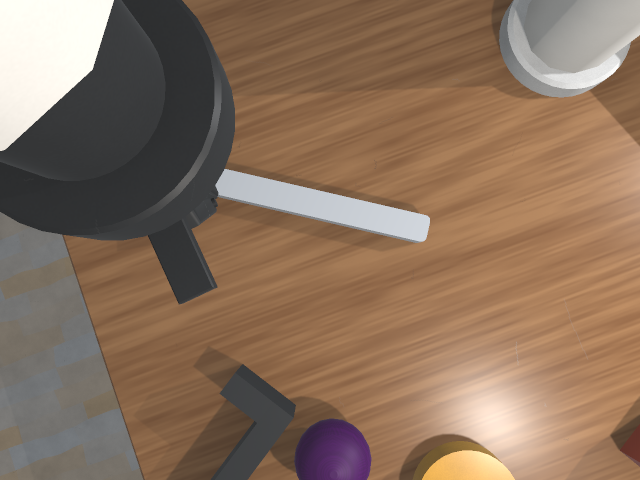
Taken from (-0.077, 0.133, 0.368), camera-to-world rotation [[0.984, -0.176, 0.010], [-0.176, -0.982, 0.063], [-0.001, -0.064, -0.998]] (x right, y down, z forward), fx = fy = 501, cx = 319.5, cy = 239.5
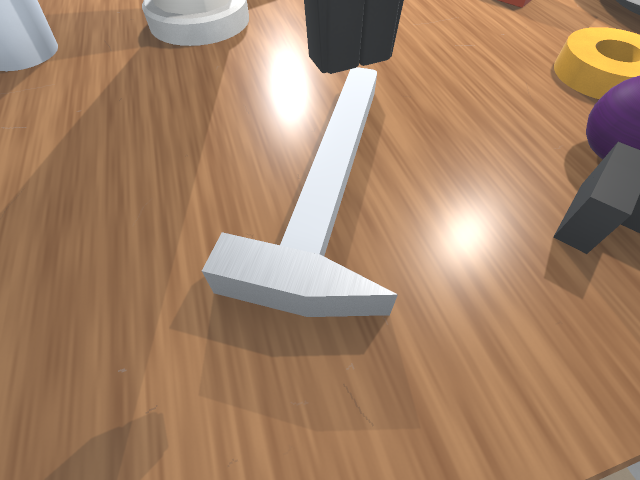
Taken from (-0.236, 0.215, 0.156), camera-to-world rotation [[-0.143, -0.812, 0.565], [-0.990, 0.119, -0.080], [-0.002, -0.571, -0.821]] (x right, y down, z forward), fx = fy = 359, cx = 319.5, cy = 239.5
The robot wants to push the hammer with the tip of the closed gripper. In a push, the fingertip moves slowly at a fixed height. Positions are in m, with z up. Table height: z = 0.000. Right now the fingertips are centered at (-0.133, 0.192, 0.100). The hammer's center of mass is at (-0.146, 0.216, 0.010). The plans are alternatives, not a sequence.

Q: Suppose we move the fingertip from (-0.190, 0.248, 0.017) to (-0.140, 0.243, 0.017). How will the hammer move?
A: It slides, and turns clockwise by about 30° (seen from above).

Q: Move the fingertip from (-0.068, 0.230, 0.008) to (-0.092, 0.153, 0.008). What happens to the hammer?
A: It slides, and turns clockwise by about 35° (seen from above).

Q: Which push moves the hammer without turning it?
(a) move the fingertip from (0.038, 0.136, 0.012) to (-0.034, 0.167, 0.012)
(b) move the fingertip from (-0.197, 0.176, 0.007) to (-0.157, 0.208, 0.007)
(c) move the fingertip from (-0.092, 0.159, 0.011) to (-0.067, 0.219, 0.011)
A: (a)

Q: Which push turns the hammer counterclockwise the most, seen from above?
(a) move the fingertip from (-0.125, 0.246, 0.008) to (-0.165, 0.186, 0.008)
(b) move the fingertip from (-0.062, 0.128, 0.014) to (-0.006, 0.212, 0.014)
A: (b)

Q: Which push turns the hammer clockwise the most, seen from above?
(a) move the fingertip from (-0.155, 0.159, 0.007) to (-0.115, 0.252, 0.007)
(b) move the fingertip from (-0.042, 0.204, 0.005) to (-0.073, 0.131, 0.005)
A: (b)

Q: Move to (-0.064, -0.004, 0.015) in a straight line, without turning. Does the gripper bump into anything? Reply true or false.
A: true

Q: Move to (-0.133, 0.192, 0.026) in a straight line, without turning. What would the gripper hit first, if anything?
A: Nothing

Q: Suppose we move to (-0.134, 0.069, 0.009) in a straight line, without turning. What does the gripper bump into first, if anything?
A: The Z-shaped plastic part

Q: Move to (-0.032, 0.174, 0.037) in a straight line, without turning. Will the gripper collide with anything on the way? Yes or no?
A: No
